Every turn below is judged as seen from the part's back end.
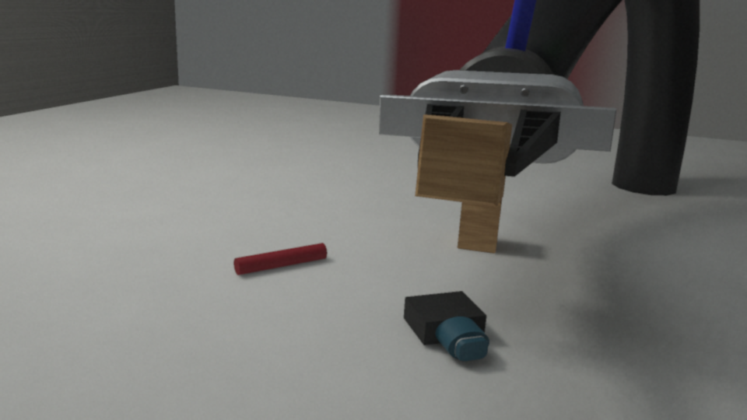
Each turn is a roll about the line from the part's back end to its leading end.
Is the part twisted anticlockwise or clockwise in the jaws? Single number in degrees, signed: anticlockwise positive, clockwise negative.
2
